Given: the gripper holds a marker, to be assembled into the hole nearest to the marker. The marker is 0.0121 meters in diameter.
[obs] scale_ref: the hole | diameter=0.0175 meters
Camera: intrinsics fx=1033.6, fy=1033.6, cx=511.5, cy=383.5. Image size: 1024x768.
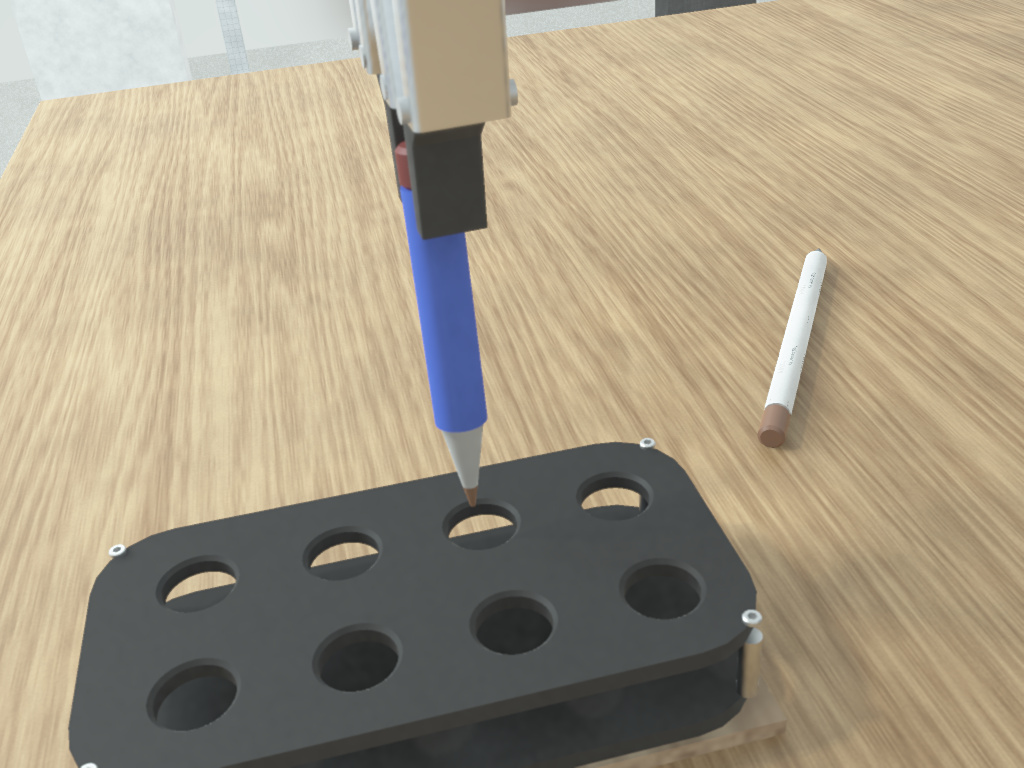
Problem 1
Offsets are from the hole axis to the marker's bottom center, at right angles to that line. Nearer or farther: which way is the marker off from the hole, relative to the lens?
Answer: Nearer

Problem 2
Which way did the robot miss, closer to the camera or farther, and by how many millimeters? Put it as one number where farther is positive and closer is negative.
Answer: -6 mm

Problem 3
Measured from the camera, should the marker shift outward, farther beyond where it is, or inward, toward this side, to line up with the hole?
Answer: Outward

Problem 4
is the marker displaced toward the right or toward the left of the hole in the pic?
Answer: toward the left

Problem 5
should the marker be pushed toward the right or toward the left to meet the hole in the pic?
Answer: toward the right

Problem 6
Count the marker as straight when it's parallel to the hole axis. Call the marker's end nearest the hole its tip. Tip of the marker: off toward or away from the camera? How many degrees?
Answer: Toward, 7°
